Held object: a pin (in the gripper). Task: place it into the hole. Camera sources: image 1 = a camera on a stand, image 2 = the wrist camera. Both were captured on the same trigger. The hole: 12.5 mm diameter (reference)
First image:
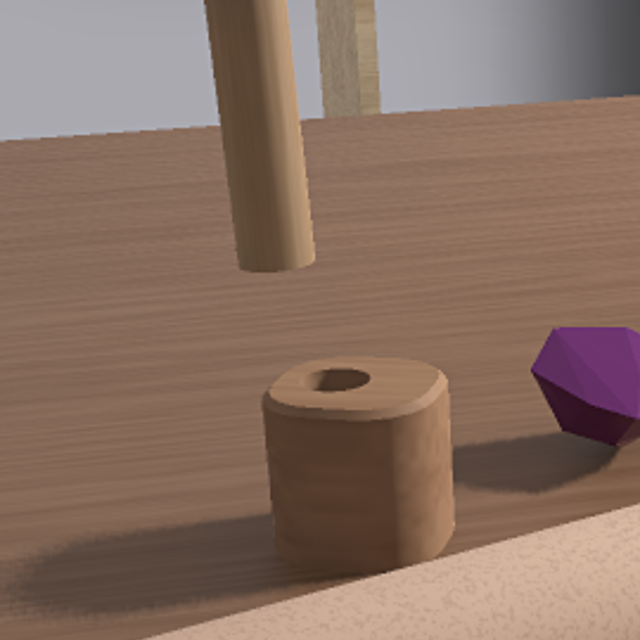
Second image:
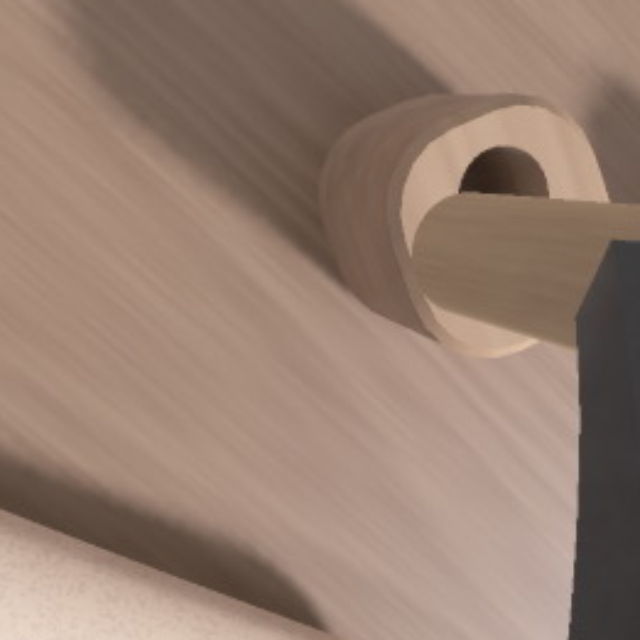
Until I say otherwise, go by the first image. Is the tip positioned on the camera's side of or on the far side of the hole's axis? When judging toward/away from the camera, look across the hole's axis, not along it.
camera's side

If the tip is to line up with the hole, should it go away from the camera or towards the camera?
away

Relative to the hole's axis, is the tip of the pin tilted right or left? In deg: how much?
right, 2 degrees

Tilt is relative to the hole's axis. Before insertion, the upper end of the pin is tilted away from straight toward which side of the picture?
Left

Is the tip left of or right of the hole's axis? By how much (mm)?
left, 8.1 mm

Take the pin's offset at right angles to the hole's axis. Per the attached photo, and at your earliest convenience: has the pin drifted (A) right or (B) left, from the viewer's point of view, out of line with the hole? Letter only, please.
B
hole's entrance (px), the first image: [334, 380]
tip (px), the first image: [277, 262]
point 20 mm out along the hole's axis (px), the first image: [326, 268]
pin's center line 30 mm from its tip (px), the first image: [253, 72]
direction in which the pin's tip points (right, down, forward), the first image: [0.07, 0.93, 0.37]
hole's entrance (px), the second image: [504, 196]
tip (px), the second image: [468, 254]
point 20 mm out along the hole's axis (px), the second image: [581, 209]
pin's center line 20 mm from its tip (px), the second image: [557, 271]
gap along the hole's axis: 25.3 mm
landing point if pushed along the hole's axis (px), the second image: [383, 230]
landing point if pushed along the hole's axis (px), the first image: [289, 411]
